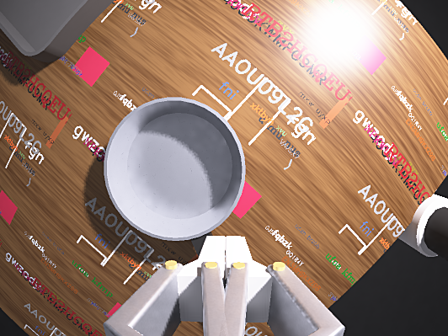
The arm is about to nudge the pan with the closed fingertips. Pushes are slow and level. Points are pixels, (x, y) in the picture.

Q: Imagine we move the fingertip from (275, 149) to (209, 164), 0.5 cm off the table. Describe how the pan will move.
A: It slides along with almost no turn.
